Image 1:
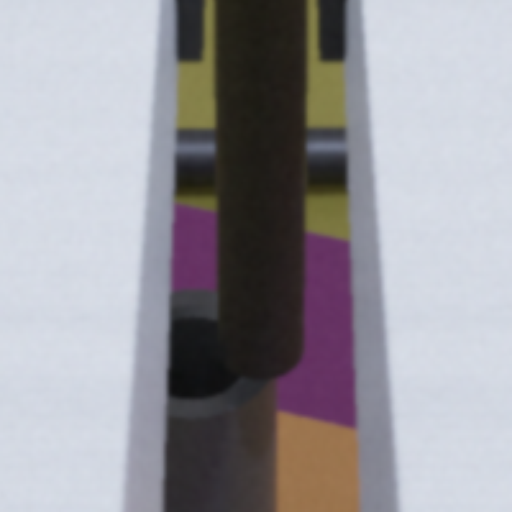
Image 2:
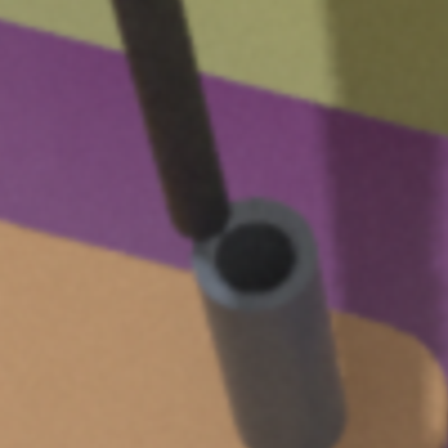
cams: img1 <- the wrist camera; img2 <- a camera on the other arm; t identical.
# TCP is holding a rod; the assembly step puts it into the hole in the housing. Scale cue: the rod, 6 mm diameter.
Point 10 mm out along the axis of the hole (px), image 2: (242, 200)
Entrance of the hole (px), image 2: (254, 254)
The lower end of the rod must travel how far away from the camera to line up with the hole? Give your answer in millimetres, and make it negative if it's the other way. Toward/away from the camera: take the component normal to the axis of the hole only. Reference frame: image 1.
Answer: 3
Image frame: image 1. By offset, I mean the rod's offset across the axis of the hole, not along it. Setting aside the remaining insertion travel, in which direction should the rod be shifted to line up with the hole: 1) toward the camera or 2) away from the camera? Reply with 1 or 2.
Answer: 2
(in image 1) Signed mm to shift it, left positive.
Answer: 5 mm
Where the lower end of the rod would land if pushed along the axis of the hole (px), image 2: (204, 230)
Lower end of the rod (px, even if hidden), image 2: (201, 217)
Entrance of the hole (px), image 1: (192, 351)
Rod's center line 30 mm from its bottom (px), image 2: (156, 40)
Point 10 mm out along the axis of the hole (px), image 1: (190, 248)
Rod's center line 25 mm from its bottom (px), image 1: (261, 80)
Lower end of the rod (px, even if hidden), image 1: (261, 356)
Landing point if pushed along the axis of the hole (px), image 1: (261, 379)
